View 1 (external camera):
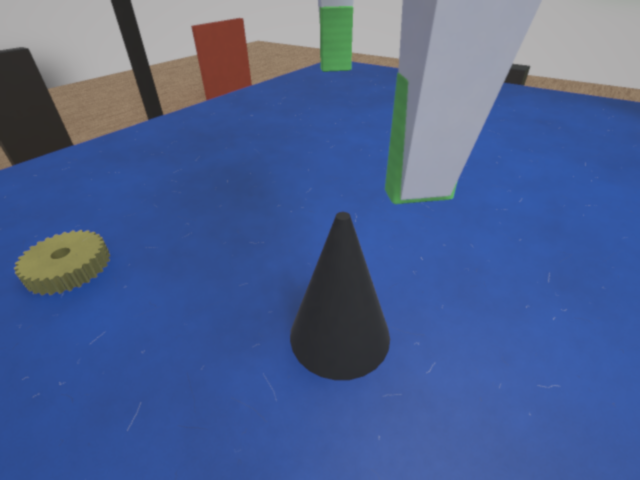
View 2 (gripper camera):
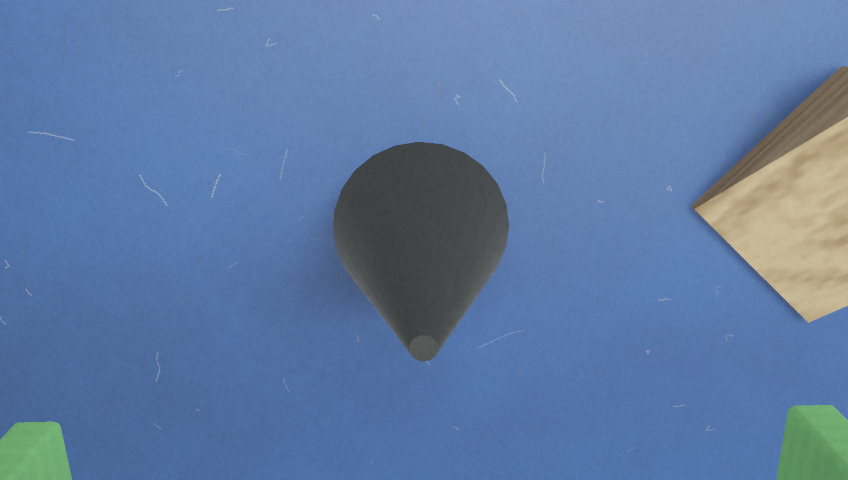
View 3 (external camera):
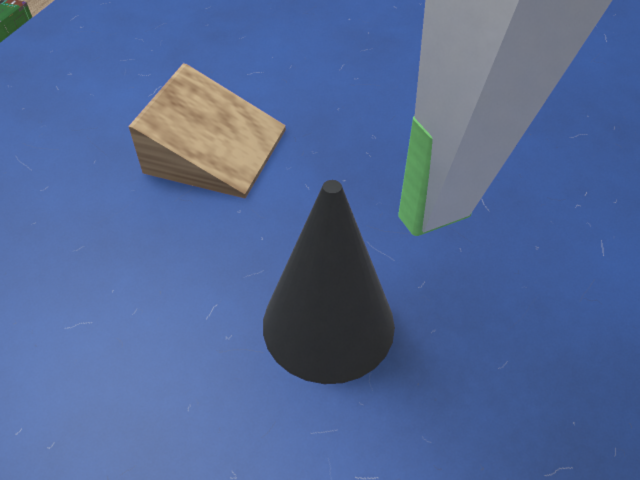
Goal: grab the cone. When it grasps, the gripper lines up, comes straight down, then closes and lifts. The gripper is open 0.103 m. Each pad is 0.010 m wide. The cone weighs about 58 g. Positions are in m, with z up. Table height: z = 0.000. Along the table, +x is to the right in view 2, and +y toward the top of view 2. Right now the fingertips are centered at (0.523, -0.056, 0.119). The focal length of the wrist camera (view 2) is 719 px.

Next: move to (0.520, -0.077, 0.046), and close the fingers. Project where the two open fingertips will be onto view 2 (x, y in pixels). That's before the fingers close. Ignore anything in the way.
(206, 351) and (618, 342)

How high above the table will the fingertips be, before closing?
0.046 m

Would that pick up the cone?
No

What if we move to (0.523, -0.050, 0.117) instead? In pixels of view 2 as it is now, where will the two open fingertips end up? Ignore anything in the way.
(67, 417) and (782, 402)

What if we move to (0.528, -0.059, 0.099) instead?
(153, 403) and (751, 390)
